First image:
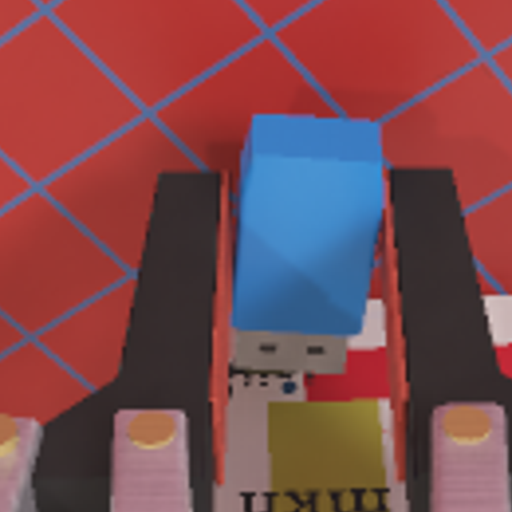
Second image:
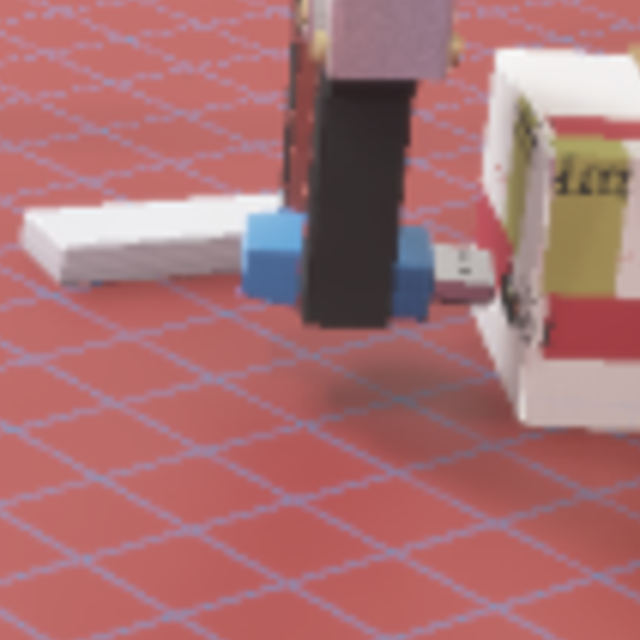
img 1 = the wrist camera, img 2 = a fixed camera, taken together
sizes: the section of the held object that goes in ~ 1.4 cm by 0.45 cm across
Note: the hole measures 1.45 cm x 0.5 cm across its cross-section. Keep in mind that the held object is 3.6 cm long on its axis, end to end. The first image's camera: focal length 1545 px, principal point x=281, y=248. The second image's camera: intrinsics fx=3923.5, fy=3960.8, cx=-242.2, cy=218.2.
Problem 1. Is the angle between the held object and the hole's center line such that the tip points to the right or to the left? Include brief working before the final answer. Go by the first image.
Tip at x=289, y=360
30 mm back along its center line: x=311, y=180
If it were straight, that would be at x=284, y=175
The difference has a component of 27.3 px to the right
At about 8.54 px/mm, that's 27.3 / 8.54 = 3.2 mm
Its tail end leans asin(3.2 / 30) = 6° that way, so its tip points to the left
Answer: left
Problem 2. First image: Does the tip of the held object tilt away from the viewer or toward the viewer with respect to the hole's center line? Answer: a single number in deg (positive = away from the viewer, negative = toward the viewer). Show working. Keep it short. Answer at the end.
Tip at x=289, y=360
30 mm back along its center line: x=311, y=180
If it were straight, that would be at x=284, y=175
The difference has a component of 4.7 px toward the viewer
At about 5.15 px/mm, that's 4.7 / 5.15 = 0.9 mm
Its tail end leans asin(0.9 / 30) = 2° that way, so its tip points away from the viewer
Answer: 2
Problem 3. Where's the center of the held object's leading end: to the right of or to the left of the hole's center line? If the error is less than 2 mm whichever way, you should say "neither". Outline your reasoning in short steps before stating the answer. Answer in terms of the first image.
Tip at x=289, y=360, hole at x=288, y=360
Gap along the axis ≈ 3.0 mm
Pushed straight in, it lands at x=289, y=376
Its miss has a component of 0.8 px to the right
Scale that way ≈ 7.6 px/mm
Offset = 0.8 / 7.6 = 0.1 mm
Answer: neither
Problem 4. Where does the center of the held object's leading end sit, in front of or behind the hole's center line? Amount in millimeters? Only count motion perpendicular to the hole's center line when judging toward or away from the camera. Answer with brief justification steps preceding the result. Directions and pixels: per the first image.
The first image: tip at x=289, y=360, hole at x=288, y=360
The second image: tip at x=491, y=282, hole at x=509, y=303
Let g be the gap along the axis, d the offset away from the first image's camera, and s the offset to the right in the first image
s ≈ 0.1 mm
In the first image it looks 0.0 mm out along the axis: 0.72 g + 0.69 d = 0.0
In the second image it looks -3.0 mm across the axis (down is positive): 0.93 d - 0.36 s = -3.0
Solving: g = 3.1 mm, d = -3.2 mm
Answer: in front, 3.2 mm
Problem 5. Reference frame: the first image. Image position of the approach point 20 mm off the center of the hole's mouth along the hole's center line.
x=285, y=243
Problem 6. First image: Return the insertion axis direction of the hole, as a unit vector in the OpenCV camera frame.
[0.02, 0.77, 0.64]
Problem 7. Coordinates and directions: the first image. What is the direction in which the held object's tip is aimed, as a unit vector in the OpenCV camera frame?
[-0.08, 0.75, 0.66]
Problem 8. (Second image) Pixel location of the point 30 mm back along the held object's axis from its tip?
x=286, y=258
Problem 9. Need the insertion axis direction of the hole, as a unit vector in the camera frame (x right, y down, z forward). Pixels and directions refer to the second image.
[1.00, 0.05, 0.00]
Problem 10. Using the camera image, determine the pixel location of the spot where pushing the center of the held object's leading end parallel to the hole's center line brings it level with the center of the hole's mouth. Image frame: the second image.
x=511, y=283
